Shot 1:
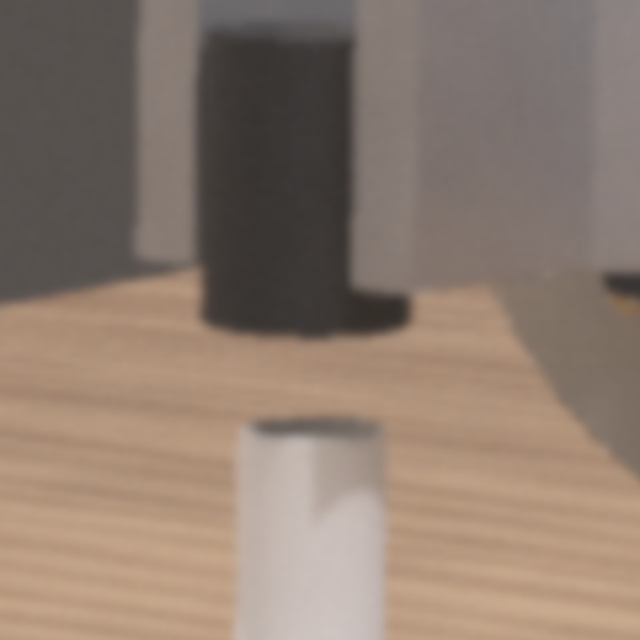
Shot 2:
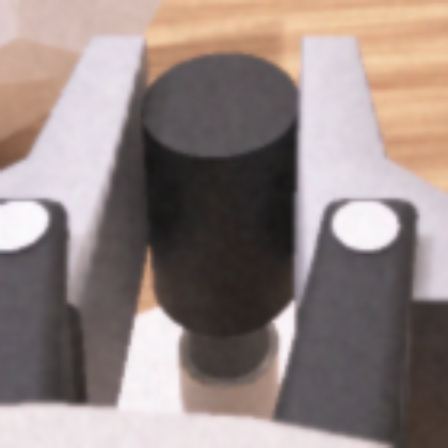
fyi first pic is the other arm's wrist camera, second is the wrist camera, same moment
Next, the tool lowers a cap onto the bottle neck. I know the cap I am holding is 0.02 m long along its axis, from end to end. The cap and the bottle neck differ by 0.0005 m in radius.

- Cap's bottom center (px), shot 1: (306, 324)
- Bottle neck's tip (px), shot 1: (313, 427)
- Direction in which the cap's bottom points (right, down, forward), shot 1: [-0.03, 1.00, 0.04]
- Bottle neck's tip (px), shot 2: (228, 342)
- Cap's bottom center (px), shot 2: (227, 275)
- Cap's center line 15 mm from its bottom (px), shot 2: (222, 147)
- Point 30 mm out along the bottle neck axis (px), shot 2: (221, 81)
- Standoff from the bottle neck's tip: 7 mm
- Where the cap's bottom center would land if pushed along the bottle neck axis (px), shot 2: (229, 334)
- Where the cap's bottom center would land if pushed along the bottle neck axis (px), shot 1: (304, 429)
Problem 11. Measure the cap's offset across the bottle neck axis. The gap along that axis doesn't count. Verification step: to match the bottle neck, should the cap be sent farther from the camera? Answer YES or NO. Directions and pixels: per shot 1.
YES
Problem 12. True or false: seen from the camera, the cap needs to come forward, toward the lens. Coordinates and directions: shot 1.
False
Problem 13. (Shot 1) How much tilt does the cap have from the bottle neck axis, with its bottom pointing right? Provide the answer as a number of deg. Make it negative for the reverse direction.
-1
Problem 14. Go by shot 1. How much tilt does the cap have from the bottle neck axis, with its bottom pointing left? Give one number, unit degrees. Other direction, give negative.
1
